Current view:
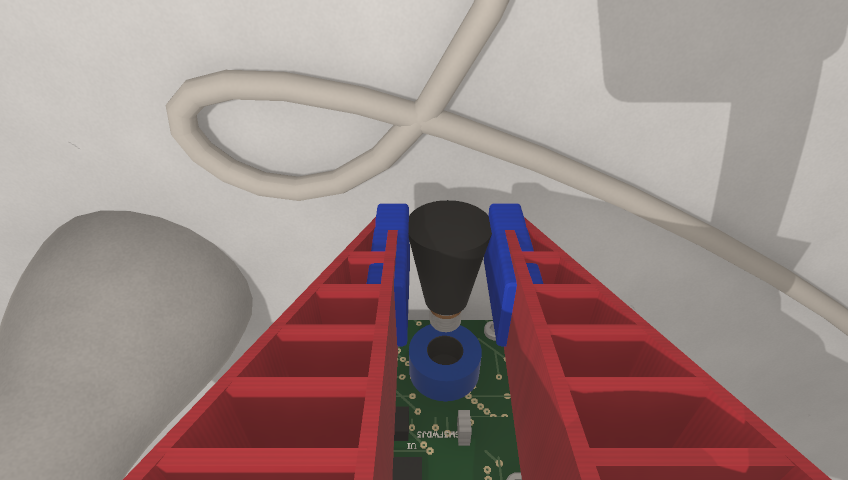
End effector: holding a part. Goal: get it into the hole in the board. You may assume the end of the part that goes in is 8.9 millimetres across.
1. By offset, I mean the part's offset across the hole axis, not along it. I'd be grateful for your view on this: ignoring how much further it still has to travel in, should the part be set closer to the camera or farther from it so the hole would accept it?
closer

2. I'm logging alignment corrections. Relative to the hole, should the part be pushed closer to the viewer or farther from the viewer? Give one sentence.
It should be pushed closer to the viewer.

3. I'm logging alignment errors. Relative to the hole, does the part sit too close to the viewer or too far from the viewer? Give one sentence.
It sits too far from the viewer.
